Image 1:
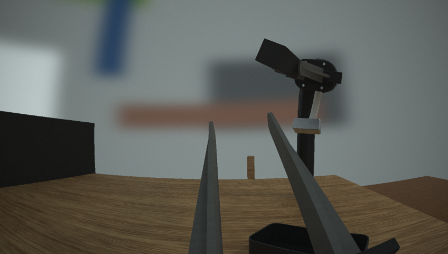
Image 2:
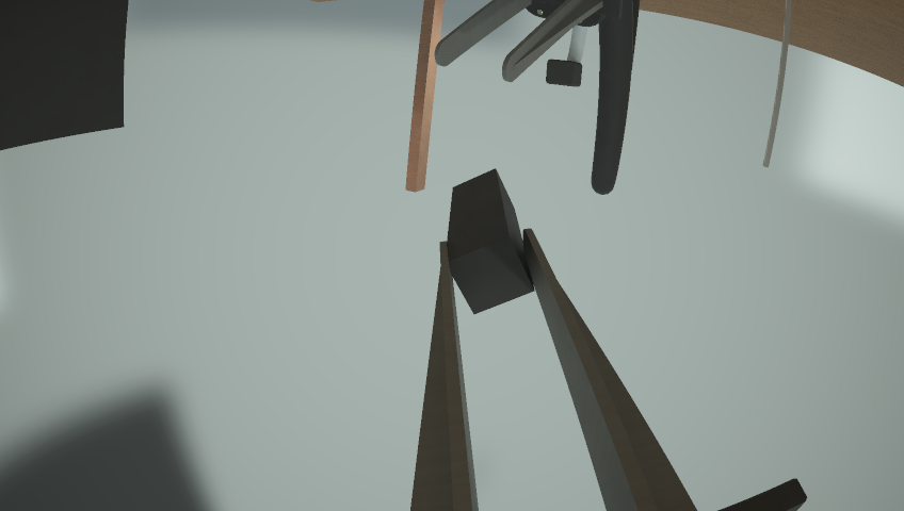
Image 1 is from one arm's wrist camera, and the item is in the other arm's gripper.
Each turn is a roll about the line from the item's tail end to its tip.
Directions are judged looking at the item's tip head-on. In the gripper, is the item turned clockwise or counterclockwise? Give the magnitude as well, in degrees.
clockwise, 18°
